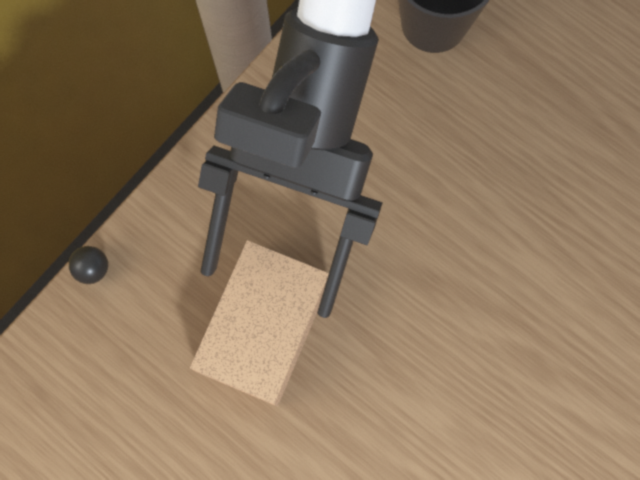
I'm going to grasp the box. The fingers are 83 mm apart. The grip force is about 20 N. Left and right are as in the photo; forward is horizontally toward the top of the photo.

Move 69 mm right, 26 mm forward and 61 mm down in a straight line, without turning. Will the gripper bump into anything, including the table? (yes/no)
yes
